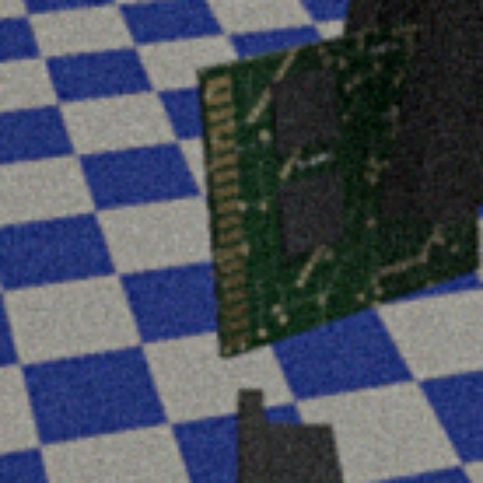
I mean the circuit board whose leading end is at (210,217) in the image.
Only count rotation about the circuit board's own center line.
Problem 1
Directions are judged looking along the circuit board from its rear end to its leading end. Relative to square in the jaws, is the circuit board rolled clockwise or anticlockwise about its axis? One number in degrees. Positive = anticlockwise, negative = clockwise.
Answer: -15
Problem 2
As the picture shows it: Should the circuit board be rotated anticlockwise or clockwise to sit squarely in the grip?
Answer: Clockwise
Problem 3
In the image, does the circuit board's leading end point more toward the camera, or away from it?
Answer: Toward
